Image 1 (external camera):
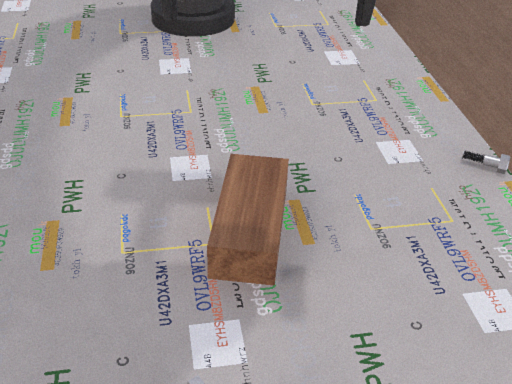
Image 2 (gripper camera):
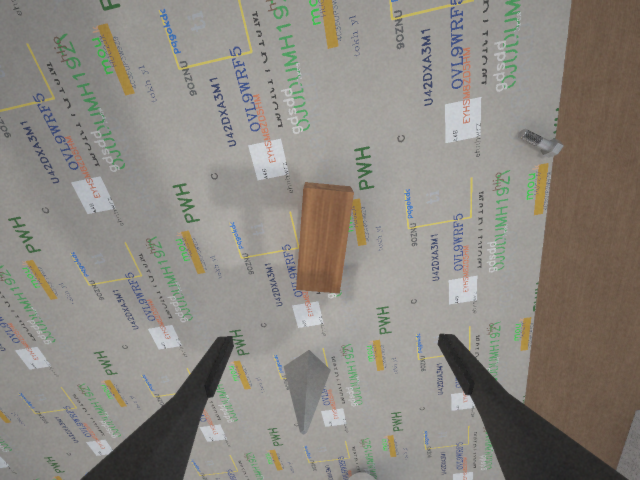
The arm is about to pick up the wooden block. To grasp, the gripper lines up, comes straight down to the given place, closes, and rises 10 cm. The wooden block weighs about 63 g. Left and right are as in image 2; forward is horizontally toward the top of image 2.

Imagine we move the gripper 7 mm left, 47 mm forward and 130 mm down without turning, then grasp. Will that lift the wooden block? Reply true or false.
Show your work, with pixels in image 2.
Open fingertips: (265, 186) and (376, 184)
Their height above the table: 15 mm
Way in: clear.
The fingers overlap it by 12 mm from their tips.
They meet a corner or a slope.
That's too steep for friction to hold.
Answer: false

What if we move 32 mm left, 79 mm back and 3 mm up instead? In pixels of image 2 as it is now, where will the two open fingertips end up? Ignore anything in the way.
(190, 457) and (358, 456)

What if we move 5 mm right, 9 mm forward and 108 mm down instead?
(277, 237) and (392, 235)
